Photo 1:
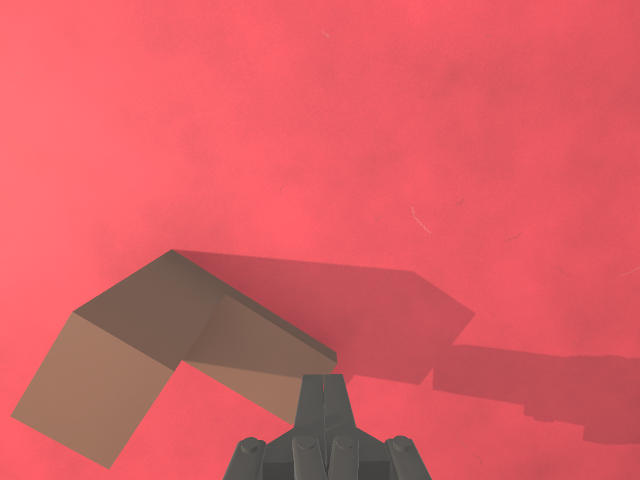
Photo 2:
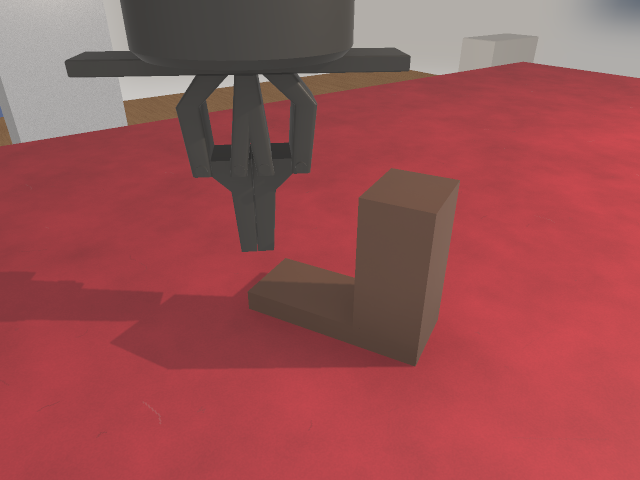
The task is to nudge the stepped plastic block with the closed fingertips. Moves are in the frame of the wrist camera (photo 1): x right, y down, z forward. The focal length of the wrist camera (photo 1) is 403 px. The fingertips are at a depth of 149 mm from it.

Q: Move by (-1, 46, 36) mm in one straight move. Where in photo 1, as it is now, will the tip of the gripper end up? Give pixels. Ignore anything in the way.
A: (319, 469)

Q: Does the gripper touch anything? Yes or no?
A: No

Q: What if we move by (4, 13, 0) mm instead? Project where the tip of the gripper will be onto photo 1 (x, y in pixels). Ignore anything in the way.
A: (334, 434)

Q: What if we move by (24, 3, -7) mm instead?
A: (390, 415)

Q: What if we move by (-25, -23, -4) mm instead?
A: (254, 339)

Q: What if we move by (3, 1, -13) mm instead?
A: (332, 417)
